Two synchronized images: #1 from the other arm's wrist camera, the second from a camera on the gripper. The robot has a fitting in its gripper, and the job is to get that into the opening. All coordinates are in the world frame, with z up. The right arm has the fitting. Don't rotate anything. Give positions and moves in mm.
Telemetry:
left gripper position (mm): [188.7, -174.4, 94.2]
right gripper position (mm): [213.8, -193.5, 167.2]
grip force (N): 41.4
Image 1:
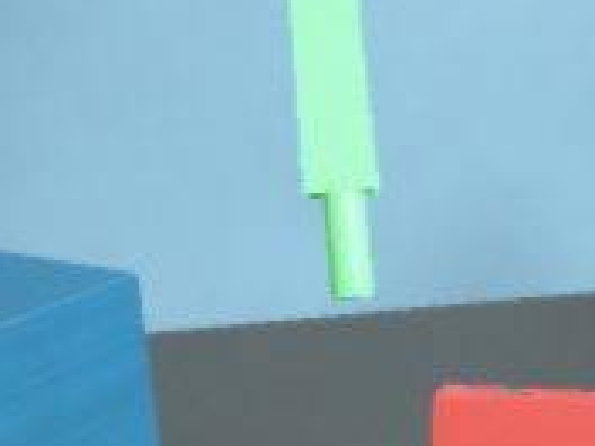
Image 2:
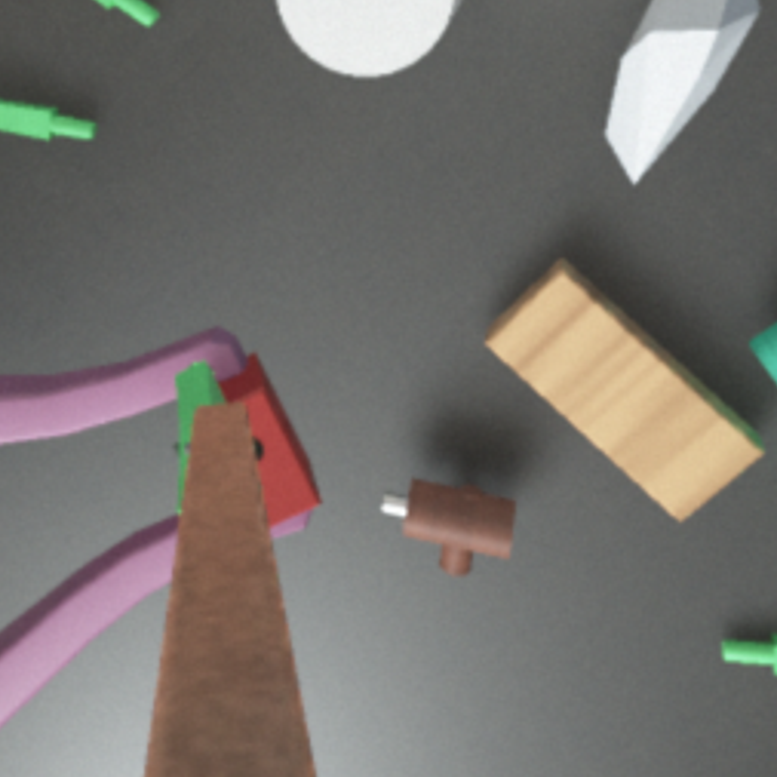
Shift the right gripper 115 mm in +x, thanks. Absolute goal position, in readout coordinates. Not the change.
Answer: [328.8, -193.5, 167.2]
